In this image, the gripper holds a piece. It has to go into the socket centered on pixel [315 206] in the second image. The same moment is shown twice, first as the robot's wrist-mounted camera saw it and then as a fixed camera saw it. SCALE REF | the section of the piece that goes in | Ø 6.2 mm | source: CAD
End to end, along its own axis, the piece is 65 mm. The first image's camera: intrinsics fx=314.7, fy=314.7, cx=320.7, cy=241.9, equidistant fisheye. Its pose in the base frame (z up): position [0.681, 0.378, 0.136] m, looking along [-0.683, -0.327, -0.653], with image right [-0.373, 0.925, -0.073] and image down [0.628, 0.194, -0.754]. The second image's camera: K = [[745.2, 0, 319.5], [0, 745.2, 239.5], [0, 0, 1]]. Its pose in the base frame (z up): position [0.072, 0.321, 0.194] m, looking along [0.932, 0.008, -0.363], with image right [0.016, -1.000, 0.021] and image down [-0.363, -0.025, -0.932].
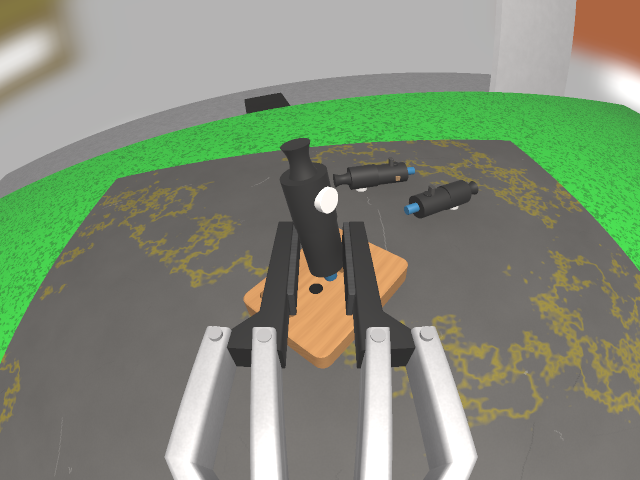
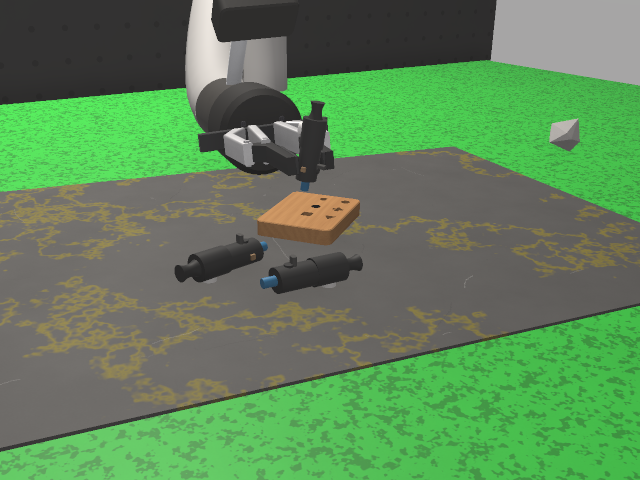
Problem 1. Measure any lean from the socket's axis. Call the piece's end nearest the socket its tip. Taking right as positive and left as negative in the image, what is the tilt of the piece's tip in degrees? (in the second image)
-8°
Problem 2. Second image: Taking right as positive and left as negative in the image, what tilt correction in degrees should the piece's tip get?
8°
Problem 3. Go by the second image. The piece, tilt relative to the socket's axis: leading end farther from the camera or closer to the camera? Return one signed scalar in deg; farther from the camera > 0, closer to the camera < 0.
-1
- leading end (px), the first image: (330, 276)
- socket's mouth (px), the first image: (315, 288)
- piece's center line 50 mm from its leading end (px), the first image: (305, 180)
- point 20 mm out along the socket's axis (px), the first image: (312, 259)
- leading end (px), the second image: (304, 190)
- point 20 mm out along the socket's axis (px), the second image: (316, 180)
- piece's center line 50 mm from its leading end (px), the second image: (314, 122)
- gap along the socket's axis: 12 mm
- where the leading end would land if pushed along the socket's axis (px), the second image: (304, 205)
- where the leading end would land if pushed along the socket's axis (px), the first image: (332, 293)
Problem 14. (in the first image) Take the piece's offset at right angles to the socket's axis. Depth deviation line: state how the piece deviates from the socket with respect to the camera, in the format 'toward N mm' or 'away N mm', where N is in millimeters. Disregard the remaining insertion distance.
toward 4 mm
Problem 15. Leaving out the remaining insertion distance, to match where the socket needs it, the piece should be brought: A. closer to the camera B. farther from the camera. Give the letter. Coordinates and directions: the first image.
B
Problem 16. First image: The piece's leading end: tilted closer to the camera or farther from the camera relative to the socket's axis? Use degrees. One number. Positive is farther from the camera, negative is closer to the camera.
-2
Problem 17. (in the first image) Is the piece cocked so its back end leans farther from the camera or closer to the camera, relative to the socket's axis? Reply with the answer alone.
farther
